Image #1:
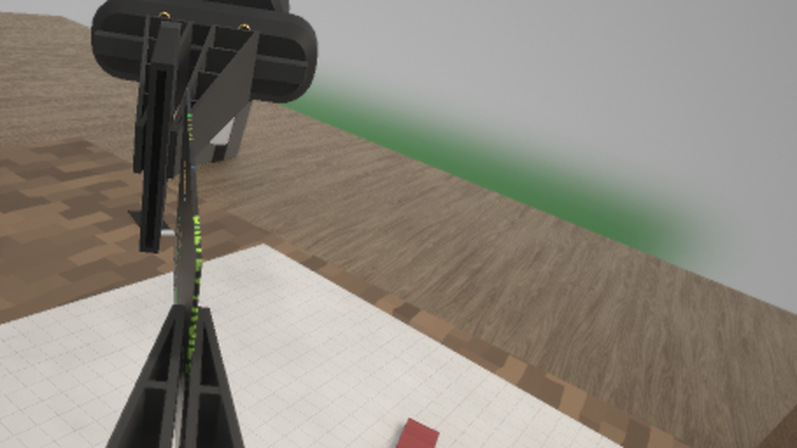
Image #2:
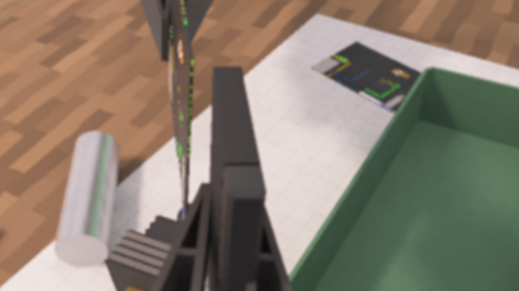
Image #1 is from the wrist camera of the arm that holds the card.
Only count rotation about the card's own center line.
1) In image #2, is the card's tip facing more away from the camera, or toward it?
toward
